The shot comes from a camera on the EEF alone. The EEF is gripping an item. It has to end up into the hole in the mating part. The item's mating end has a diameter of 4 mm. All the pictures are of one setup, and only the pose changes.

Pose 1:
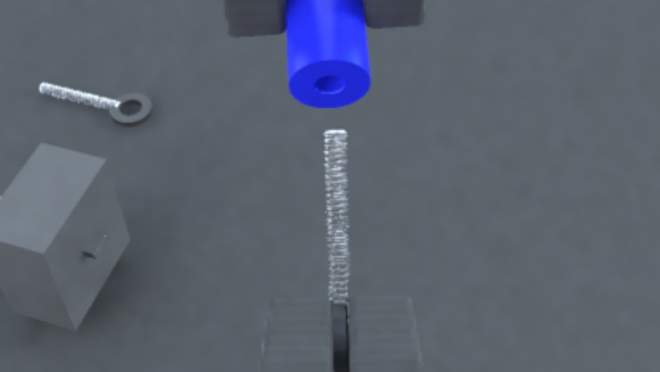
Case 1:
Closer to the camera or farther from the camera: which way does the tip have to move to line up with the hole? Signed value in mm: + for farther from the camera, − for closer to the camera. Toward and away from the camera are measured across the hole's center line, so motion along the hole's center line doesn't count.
-1.2
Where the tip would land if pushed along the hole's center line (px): (332,88)

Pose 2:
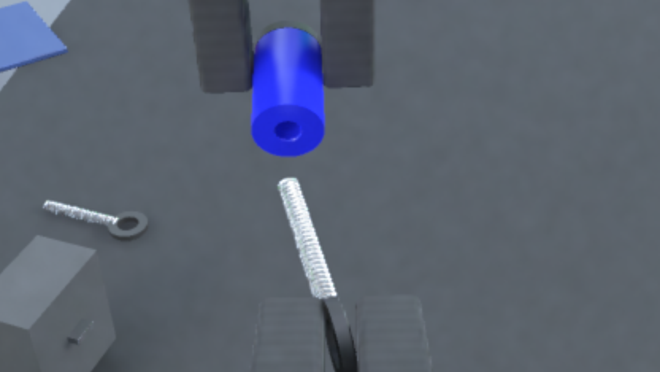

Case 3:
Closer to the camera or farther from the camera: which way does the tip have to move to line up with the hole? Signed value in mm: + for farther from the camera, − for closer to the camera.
-2.9
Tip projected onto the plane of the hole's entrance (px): (288,142)

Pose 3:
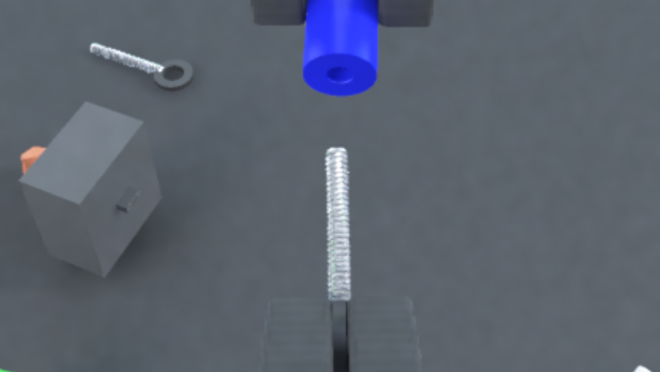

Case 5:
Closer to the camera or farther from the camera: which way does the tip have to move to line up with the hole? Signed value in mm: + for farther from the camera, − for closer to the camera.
1.4
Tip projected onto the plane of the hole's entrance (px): (340,71)

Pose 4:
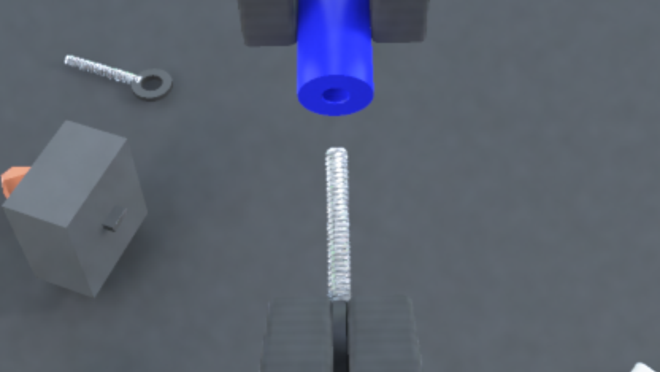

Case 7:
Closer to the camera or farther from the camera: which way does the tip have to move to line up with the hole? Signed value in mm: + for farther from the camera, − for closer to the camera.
0.0
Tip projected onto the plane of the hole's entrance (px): (335,95)

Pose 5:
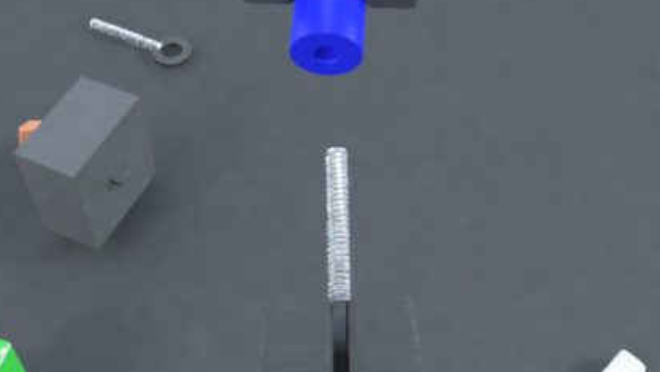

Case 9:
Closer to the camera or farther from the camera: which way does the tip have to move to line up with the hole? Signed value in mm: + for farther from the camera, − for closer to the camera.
2.0
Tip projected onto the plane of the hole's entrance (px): (343,49)

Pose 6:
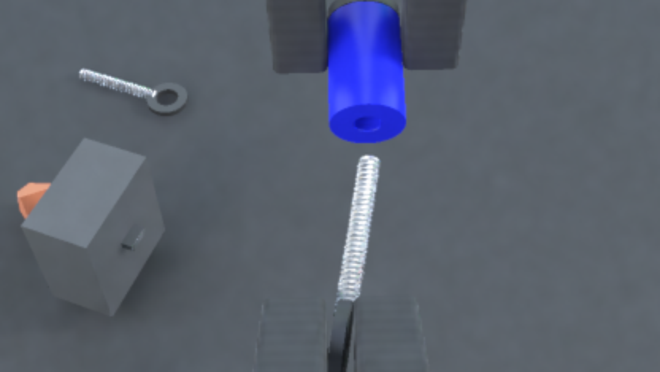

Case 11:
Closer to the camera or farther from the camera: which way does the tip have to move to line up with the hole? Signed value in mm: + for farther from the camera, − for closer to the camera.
-1.5
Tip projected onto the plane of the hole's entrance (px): (368,128)

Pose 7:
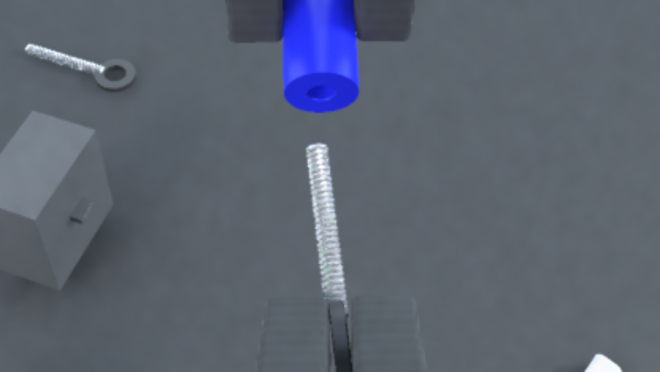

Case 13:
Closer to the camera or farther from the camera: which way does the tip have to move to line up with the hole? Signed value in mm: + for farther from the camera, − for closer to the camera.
3.4
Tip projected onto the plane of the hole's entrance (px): (314,83)

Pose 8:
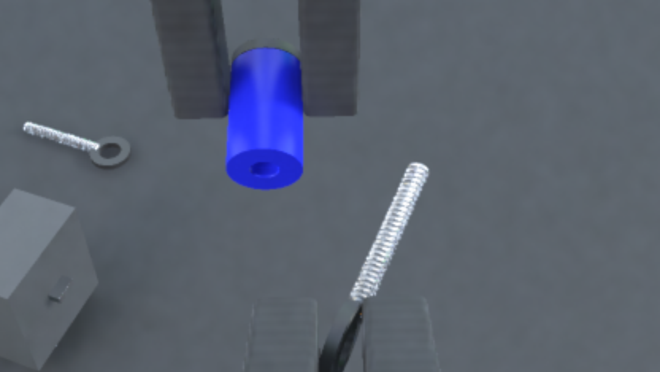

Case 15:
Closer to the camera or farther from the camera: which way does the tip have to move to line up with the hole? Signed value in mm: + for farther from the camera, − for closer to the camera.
1.9
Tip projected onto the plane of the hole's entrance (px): (418,160)
